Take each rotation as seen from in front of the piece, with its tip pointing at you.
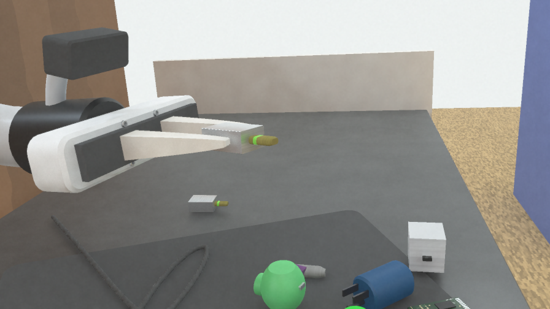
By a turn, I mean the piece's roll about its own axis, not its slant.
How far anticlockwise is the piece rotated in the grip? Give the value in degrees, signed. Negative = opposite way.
-4
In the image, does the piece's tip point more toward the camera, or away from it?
Toward
